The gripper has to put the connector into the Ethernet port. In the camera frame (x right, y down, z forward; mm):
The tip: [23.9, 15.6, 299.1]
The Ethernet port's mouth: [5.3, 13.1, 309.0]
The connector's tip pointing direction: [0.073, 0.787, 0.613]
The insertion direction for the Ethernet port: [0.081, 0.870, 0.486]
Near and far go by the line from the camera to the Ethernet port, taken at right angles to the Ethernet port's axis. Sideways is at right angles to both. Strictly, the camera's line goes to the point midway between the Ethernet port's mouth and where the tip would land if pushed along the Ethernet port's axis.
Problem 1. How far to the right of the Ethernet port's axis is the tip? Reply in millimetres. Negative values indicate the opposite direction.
18.8
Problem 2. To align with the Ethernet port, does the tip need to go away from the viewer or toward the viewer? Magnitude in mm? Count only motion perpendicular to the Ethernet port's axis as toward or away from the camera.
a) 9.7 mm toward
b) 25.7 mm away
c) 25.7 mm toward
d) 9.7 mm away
d
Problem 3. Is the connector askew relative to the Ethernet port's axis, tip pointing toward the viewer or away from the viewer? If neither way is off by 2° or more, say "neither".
away
